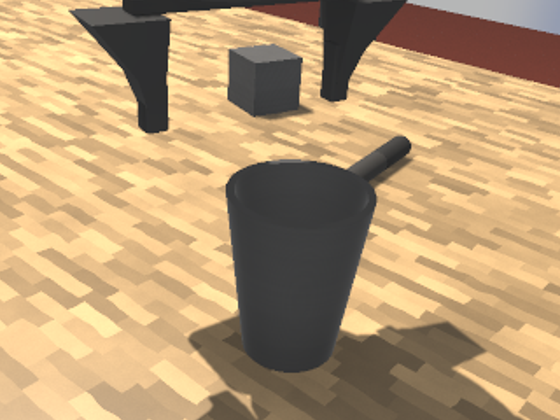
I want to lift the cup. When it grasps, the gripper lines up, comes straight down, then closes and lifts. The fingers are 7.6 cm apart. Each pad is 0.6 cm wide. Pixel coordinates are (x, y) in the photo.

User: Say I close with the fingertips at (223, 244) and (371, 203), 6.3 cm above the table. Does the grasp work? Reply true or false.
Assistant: true
